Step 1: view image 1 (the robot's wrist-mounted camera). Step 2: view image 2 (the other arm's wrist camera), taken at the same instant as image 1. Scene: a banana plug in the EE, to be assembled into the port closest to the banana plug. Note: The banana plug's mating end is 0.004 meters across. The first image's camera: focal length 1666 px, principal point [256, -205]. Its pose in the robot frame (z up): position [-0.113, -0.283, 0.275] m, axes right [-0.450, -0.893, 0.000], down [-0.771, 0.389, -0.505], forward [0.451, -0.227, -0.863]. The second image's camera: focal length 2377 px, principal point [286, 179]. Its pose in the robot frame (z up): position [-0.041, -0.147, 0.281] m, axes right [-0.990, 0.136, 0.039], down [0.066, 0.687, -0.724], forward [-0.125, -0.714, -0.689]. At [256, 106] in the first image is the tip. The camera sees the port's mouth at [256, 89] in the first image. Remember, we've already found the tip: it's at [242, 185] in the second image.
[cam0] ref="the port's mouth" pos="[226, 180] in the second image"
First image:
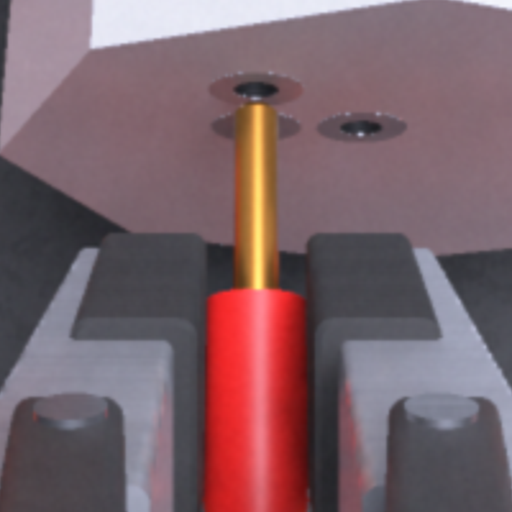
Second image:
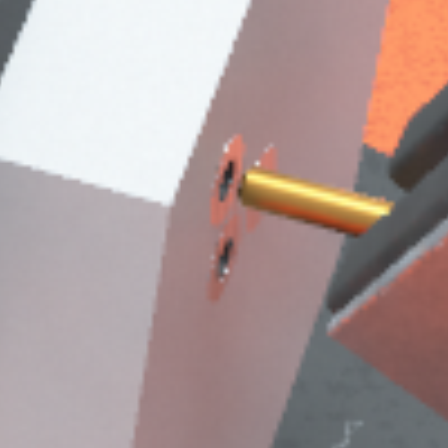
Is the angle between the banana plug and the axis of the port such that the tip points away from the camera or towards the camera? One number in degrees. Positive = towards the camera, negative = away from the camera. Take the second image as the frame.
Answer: 0
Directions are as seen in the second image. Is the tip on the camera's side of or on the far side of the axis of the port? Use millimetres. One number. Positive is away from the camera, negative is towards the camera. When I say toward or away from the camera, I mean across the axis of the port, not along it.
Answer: 0
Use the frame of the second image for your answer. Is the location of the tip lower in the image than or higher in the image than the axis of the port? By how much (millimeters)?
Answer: 0 mm
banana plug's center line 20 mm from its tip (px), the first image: [256, 325]
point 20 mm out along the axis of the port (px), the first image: [254, 306]
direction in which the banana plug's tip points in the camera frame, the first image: [0.00, -0.86, 0.51]
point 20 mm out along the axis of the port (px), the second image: [429, 235]
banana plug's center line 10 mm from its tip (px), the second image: [343, 211]
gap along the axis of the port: 2 mm
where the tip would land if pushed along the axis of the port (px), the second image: [226, 180]
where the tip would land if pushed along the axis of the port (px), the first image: [256, 89]
